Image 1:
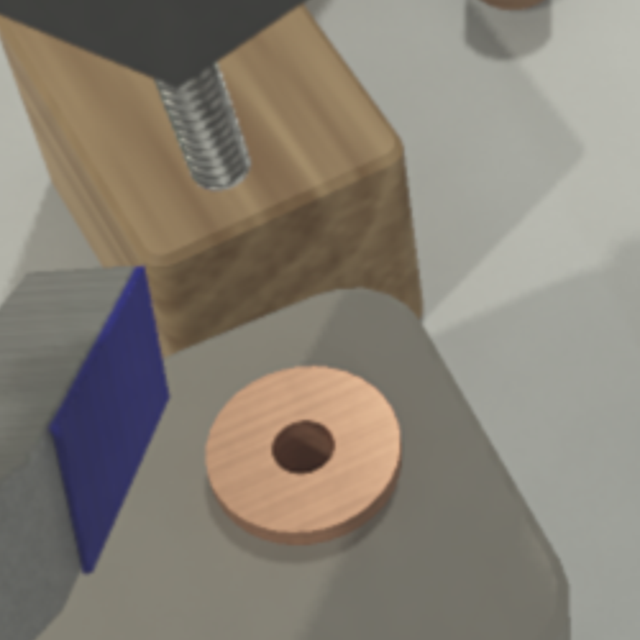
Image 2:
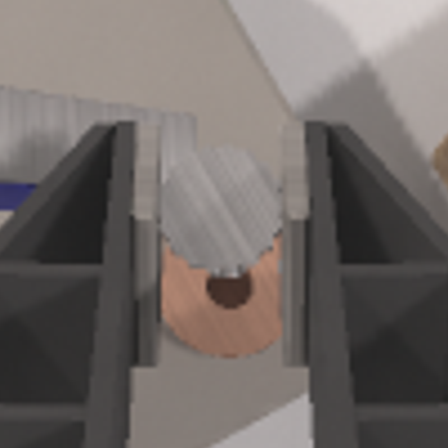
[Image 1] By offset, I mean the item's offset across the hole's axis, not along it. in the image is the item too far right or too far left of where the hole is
too far left
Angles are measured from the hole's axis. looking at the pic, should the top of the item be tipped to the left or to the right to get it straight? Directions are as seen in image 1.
right
